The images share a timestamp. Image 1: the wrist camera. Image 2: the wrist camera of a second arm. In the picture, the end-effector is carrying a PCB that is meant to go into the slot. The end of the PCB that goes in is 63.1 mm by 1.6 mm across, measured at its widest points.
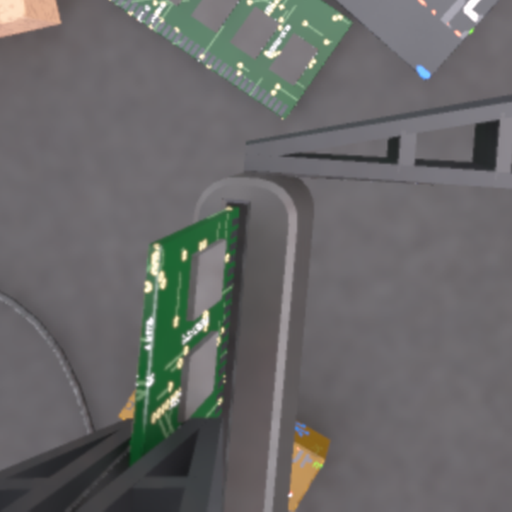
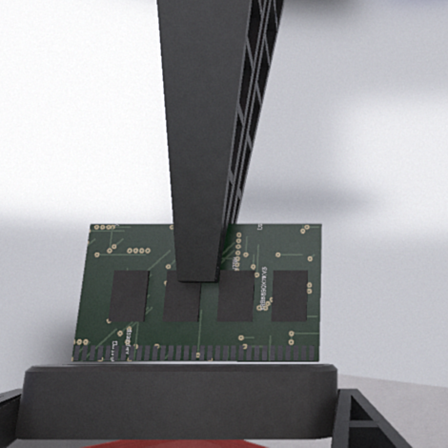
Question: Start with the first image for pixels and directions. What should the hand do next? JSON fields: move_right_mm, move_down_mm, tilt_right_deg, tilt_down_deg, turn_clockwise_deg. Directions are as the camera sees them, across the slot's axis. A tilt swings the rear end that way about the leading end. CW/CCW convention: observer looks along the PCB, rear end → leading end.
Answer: {"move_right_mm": 0.0, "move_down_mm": 0.4, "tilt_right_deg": 0, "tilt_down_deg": 0, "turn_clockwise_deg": 0}
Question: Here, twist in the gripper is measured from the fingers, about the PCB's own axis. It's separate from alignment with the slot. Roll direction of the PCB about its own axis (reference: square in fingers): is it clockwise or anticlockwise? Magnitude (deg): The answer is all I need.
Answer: Clockwise, 5 degrees
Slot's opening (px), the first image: (218, 401)
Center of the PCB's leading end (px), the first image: (217, 400)
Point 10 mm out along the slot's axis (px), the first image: (199, 424)
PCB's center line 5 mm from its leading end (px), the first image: (208, 411)
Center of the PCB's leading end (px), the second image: (196, 361)
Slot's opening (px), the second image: (194, 364)
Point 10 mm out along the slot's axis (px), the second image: (197, 324)
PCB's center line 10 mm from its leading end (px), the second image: (199, 321)
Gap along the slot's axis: 1 mm
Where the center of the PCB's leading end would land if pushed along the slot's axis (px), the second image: (195, 364)
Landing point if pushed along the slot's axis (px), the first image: (219, 398)
